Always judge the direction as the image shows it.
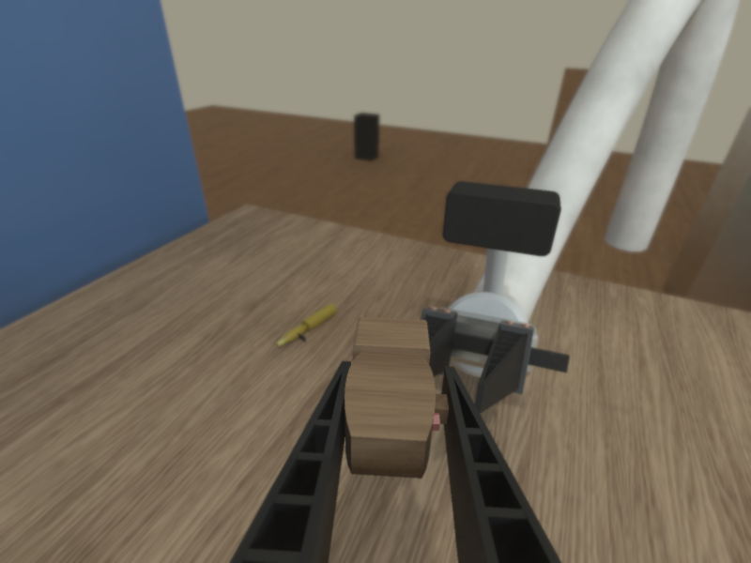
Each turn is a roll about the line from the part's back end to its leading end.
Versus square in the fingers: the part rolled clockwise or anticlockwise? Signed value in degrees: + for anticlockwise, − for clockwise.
0
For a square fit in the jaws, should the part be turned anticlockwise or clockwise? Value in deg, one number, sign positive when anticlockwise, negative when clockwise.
0
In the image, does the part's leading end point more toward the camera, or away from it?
Away
